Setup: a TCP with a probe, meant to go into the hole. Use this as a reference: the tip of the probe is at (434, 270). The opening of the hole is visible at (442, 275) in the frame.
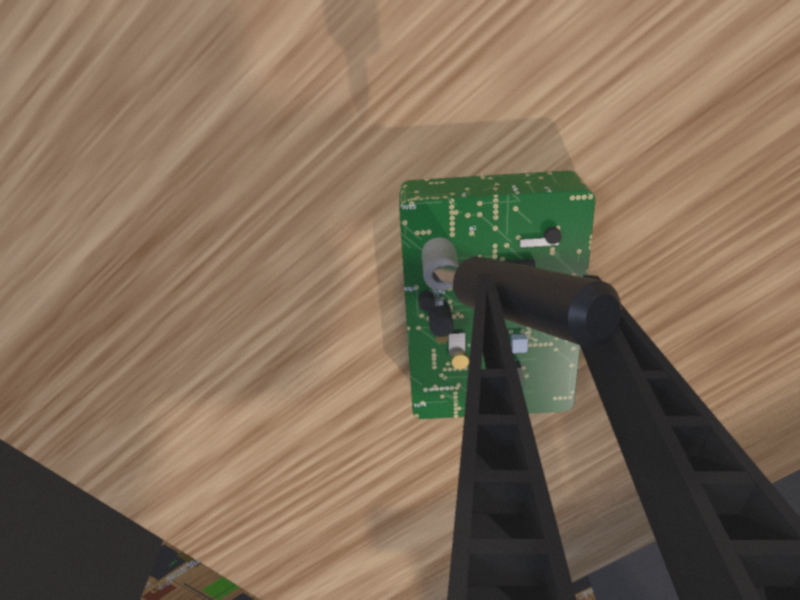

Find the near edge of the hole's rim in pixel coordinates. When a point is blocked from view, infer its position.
(440, 267)
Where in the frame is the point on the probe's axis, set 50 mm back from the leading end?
(562, 305)
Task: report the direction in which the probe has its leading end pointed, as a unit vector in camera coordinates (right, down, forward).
[-0.42, -0.16, 0.89]
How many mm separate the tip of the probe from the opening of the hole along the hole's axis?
2.7 mm
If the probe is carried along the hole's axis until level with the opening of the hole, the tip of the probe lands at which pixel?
(434, 265)
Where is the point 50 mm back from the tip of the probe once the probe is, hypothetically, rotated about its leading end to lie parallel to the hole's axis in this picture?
(450, 395)
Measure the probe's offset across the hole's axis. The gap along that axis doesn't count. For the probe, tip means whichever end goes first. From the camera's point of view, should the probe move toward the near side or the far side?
Toward the far side.
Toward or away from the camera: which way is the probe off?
Toward the camera
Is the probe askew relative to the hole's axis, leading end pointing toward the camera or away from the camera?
Away
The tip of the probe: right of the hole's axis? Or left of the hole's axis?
Left
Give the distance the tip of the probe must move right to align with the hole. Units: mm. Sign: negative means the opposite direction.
+1.7
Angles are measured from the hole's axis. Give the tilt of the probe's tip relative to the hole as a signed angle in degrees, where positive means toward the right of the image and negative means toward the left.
-27°
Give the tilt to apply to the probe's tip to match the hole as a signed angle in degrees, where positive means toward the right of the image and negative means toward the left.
+27°
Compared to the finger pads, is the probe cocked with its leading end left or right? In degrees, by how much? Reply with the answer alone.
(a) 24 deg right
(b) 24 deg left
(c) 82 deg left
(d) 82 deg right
b
